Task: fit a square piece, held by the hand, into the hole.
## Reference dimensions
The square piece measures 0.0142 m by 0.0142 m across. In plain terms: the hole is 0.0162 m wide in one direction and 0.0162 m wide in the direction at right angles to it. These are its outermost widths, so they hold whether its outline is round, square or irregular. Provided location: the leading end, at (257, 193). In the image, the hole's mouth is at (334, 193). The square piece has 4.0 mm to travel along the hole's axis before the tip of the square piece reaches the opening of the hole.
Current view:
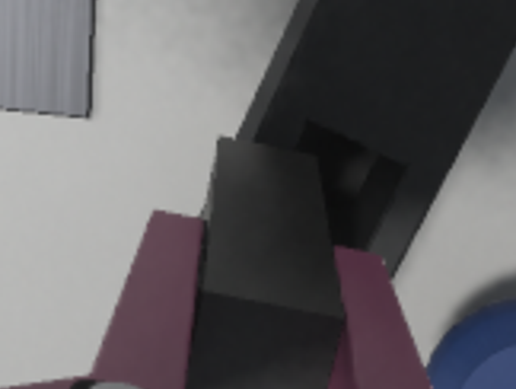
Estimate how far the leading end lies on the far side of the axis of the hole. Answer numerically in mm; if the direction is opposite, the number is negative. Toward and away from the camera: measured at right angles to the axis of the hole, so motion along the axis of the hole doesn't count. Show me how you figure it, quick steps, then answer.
Leading end at (257, 193), hole at (334, 193)
Gap along the axis ≈ 4.0 mm
Pushed straight in, it lands at (257, 185)
Its miss has a component of 15.7 px towards the camera
Scale that way ≈ 6.64 px/mm
Offset = 15.7 / 6.64 = 2.4 mm
Final answer: -2.4

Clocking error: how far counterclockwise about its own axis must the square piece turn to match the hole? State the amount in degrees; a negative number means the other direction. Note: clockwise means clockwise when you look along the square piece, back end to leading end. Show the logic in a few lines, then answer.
Across its leading end, its midline runs from (209, 182) to (305, 203)
Matched to the hole, that would run from (212, 172) to (301, 213)
So it's rolled about 13° counterclockwise
Final answer: -13
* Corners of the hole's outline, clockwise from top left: (308, 120), (407, 167), (358, 262), (261, 218)
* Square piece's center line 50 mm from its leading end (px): (259, 314)
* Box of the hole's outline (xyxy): [261, 120, 407, 262]
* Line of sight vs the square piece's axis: 15°
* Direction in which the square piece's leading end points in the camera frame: [-0.06, -0.41, 0.91]
